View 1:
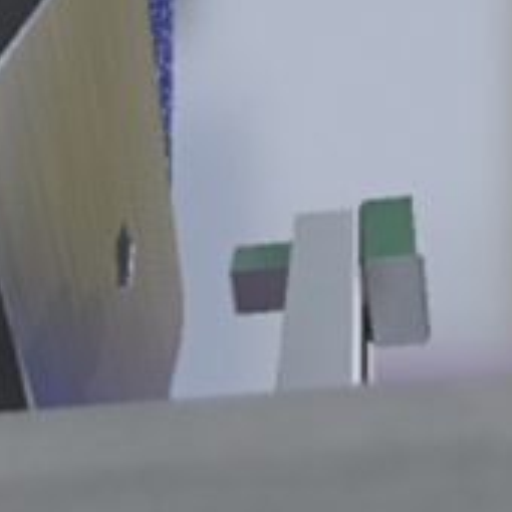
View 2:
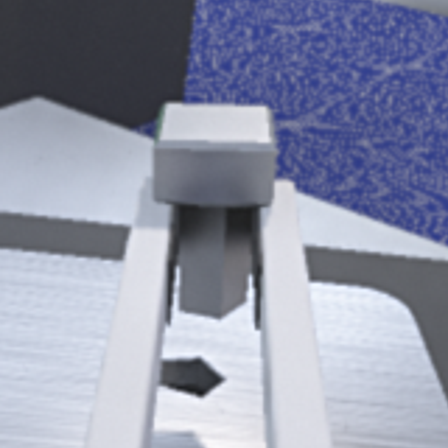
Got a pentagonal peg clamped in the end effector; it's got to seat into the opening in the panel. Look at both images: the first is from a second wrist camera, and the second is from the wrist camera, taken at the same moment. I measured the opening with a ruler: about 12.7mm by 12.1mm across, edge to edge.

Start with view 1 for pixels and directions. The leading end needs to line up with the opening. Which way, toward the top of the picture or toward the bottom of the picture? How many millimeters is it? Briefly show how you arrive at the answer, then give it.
Leading end at [235, 284], opening at [124, 257]
Gap along the axis ≈ 20.3 mm
Pushed straight in, it lands at [117, 283]
Its miss has a component of 26.8 px toward the bottom of the picture
Scale that way ≈ 5.77 px/mm
Offset = 26.8 / 5.77 = 4.6 mm
So: up, 4.6 mm
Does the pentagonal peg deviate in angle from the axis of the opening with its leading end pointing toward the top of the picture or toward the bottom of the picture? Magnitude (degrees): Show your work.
Leading end at [235, 284]
30 mm back along its center line: [410, 268]
If it were straight, that would be at [410, 284]
The difference has a component of 15.9 px toward the top of the picture
At about 5.89 px/mm, that's 15.9 / 5.89 = 2.7 mm
Its rear end leans asin(2.7 / 30) = 5° that way, so its leading end points toward the bottom of the picture
So: down, 5 degrees
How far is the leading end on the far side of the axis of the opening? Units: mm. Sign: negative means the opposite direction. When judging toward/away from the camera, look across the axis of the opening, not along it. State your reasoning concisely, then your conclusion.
View 1: leading end at [235, 284], opening at [124, 257]
View 2: leading end at [209, 302], opening at [189, 375]
Let g be the gap along the axis, d the offset away from view 1's camera, and s the offset downward in view 1
s ≈ 4.7 mm
In view 1 it looks 18.6 mm out along the axis: 0.97 g + 0.24 d = 18.6
In view 2 it looks 1.5 mm across the axis (right is positive): 0.53 d + 0.85 s = 1.5
Solving: g = 20.3 mm, d = -4.7 mm
So: -4.7
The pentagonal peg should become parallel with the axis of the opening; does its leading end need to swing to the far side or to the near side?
near side
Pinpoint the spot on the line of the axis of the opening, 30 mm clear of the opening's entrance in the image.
[294, 257]
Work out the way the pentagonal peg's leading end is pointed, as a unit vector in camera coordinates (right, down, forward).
[-0.99, 0.09, 0.05]
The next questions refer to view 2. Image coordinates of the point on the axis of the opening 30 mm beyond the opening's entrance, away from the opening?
[211, 234]
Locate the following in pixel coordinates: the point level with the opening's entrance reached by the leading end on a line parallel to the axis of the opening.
[194, 397]
